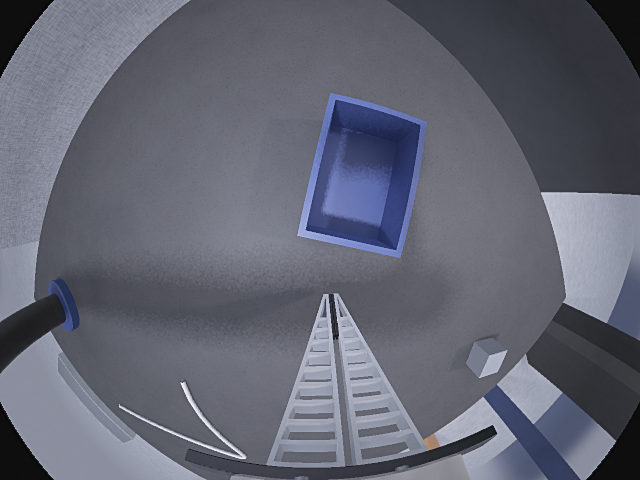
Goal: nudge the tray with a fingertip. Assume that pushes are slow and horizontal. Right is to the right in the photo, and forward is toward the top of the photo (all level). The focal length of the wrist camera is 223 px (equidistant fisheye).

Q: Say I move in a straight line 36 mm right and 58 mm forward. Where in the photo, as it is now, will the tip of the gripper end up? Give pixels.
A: (380, 221)

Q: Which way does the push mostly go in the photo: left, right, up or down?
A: up

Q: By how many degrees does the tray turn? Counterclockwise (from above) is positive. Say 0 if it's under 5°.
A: 17

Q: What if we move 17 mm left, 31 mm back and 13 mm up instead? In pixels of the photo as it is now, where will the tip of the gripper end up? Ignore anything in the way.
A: (308, 340)

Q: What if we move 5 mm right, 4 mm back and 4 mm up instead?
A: (338, 303)
